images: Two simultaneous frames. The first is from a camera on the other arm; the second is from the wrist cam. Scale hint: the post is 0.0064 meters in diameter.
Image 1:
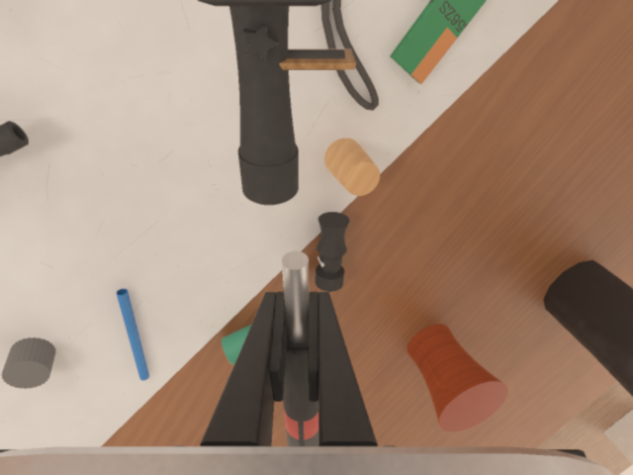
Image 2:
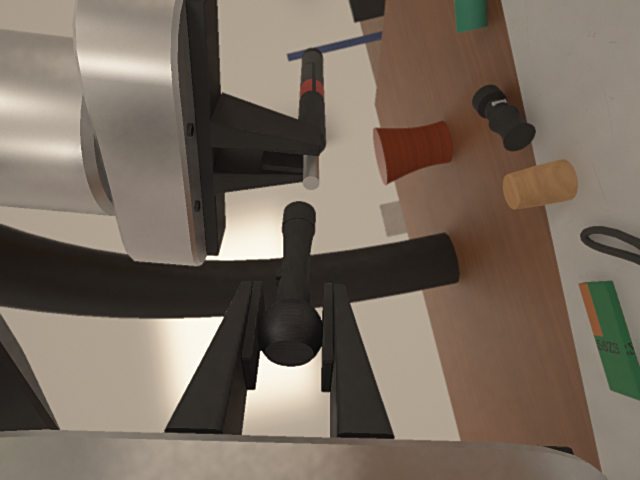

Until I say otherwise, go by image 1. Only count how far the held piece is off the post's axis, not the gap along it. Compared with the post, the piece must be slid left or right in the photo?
Right

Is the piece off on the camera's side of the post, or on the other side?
the camera's side
